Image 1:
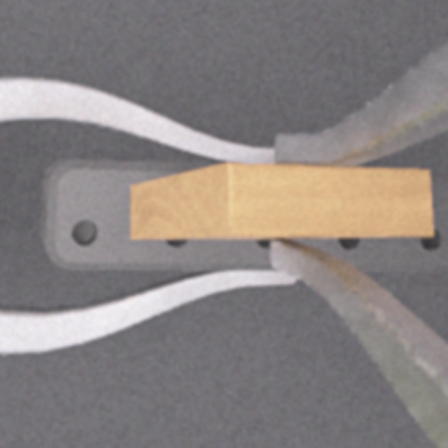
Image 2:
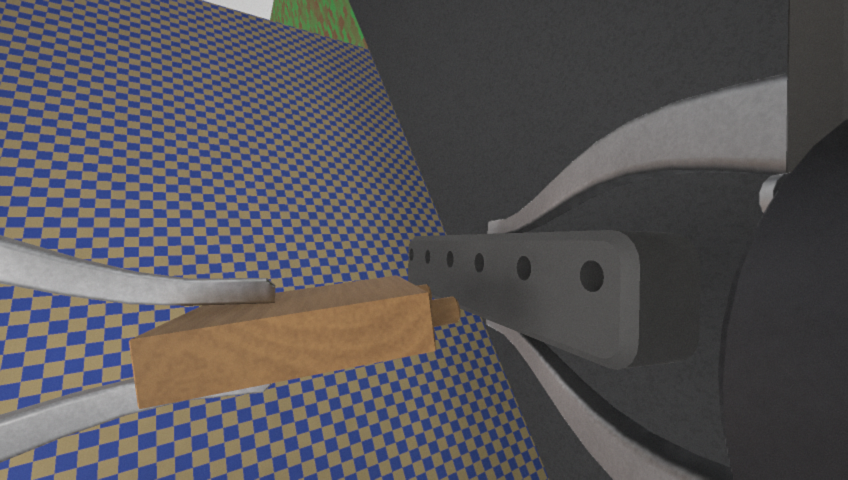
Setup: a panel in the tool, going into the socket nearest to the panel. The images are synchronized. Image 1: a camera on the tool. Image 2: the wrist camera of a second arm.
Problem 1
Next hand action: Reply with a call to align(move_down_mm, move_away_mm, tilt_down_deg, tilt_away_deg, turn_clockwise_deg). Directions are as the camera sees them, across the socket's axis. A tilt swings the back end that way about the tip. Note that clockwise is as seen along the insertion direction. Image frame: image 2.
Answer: align(-7.0, -13.0, -7, -8, 1)
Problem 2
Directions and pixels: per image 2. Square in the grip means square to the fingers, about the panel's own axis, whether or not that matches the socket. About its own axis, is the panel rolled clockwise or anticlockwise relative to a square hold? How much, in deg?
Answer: 0 deg
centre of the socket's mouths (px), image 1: x=131, y=234
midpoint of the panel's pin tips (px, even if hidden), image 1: x=199, y=214
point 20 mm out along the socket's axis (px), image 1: x=146, y=243
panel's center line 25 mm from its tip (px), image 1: x=243, y=210
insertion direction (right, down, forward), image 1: [-0.24, 0.02, 0.97]
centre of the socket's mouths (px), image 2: x=553, y=271
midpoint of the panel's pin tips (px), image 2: x=441, y=300
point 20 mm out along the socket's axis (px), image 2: x=486, y=272
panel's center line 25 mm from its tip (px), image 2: x=347, y=316
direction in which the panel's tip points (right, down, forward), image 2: [0.97, -0.12, 0.23]
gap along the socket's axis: 26.6 mm
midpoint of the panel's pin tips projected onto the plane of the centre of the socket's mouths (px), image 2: x=525, y=297
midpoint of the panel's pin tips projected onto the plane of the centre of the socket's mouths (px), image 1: x=173, y=204
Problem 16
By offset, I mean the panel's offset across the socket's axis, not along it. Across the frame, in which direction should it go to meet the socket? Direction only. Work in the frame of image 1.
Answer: left
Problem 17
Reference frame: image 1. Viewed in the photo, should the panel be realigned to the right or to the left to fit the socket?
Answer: Left
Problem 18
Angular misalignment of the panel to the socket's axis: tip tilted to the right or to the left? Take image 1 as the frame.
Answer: left
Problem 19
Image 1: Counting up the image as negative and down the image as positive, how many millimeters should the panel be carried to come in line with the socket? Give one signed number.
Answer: +8.0 mm
